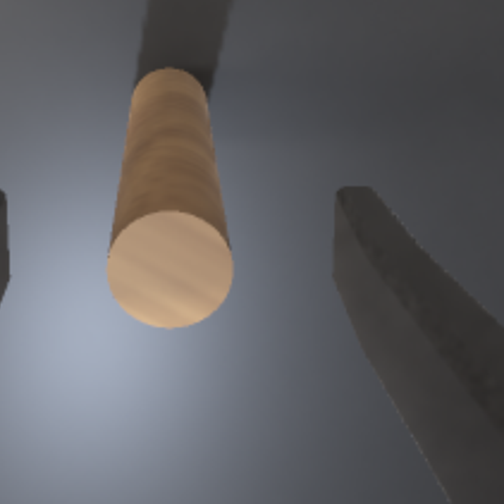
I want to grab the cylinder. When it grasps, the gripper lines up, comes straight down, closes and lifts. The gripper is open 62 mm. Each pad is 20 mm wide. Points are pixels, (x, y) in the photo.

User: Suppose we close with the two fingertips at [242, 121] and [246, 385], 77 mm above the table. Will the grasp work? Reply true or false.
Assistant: false
